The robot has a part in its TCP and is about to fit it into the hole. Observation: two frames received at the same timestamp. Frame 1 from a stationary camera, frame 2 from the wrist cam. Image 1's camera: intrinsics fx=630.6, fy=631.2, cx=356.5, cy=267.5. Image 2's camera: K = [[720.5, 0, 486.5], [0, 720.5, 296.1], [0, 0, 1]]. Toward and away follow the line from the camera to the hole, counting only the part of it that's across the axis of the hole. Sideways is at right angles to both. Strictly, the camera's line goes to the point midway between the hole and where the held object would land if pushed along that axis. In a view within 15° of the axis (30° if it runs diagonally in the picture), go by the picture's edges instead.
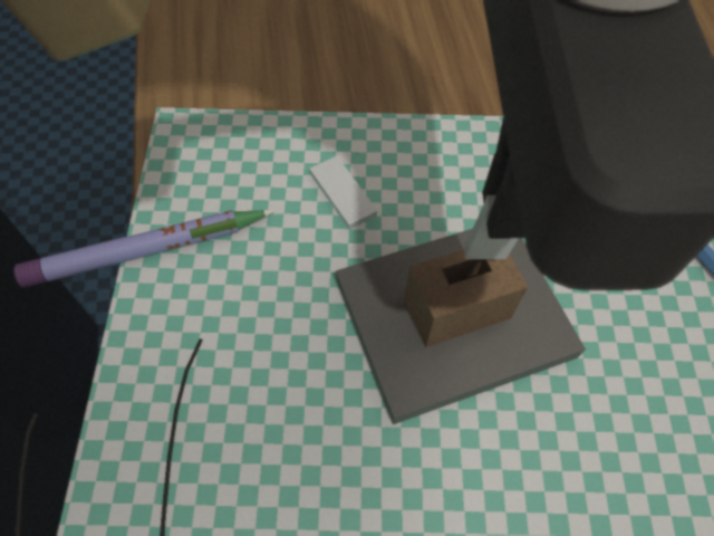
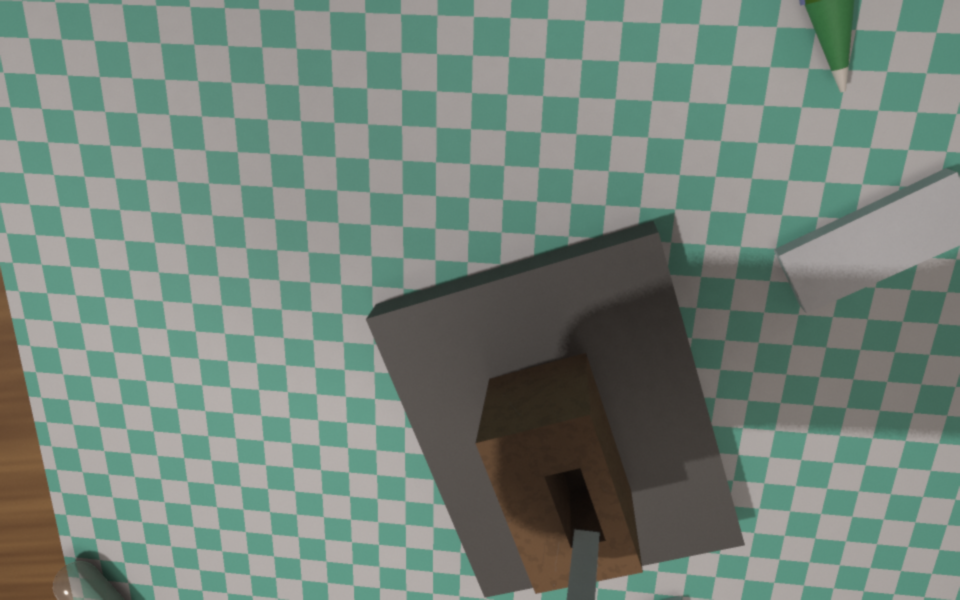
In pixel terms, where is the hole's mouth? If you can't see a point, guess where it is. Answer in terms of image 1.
(466, 270)
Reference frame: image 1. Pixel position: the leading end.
(484, 253)
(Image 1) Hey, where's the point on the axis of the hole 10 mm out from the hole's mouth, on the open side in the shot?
(470, 258)
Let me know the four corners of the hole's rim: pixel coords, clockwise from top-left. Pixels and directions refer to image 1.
(441, 268), (484, 255), (492, 271), (449, 285)
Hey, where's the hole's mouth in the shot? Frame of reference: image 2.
(575, 509)
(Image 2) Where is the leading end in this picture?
(585, 562)
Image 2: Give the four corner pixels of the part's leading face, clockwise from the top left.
(574, 528), (599, 531), (595, 594), (571, 591)
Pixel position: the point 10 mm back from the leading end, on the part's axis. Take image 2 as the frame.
(582, 595)
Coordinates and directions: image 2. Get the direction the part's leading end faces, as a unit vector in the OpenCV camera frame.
[0.19, -0.37, 0.91]
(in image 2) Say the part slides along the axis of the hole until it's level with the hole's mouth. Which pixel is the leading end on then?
(584, 531)
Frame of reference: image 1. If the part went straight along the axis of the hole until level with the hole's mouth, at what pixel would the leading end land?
(480, 265)
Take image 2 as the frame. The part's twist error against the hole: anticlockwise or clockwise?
The twist error is clockwise.
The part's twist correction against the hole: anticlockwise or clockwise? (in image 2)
The twist correction is anticlockwise.
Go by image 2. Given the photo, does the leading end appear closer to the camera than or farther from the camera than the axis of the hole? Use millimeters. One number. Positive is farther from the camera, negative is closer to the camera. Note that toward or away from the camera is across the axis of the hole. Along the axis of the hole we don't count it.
6.4
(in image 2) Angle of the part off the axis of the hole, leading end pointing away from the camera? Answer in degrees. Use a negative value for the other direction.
-1
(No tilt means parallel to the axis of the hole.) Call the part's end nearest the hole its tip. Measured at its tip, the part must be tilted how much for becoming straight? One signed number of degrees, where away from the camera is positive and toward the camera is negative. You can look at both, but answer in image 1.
-4°
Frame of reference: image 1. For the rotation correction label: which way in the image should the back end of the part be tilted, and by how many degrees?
Left, 3°
